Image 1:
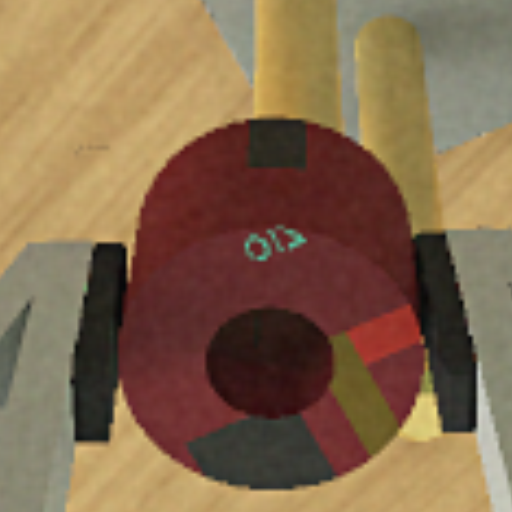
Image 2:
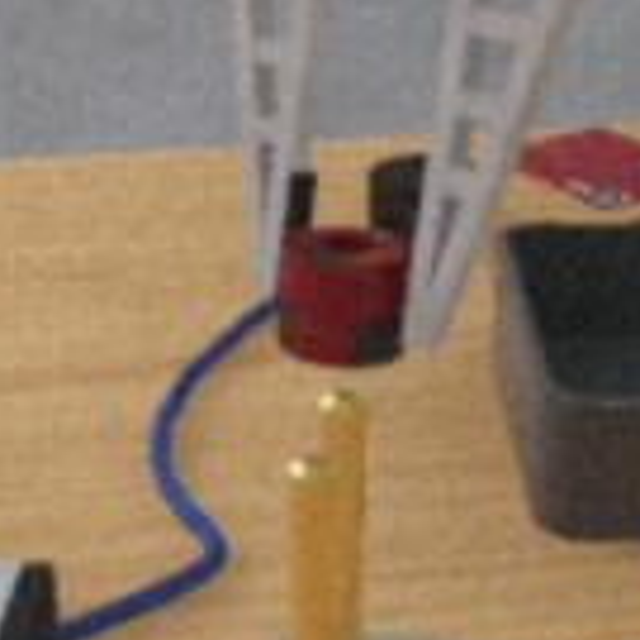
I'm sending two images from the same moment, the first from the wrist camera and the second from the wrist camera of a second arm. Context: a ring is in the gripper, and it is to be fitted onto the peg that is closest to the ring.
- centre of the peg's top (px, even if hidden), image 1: (299, 208)
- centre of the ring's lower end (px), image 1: (274, 240)
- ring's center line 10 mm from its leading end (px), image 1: (271, 314)
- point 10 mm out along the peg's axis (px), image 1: (299, 287)
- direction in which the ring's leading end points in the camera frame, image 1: [0.02, -0.44, 0.90]
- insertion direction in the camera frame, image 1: [0.01, -0.52, 0.86]
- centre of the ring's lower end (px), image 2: (341, 347)
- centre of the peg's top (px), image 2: (343, 394)
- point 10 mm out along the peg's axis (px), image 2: (344, 333)
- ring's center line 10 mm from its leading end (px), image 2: (345, 284)
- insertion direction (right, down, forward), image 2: [-0.02, 0.89, 0.46]
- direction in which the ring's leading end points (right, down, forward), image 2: [-0.07, 0.92, 0.38]
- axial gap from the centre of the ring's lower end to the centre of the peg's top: 7 mm
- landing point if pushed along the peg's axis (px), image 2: (341, 387)
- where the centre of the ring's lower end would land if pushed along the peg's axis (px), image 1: (274, 189)
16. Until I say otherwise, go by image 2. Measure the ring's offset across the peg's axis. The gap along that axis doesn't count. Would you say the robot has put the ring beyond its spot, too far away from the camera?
Yes
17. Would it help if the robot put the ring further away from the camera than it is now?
No
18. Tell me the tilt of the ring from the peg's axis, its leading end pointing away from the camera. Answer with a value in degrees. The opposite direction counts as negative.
-4.5
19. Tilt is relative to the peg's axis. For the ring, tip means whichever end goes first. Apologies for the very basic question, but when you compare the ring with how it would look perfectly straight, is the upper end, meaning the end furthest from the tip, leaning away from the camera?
Yes
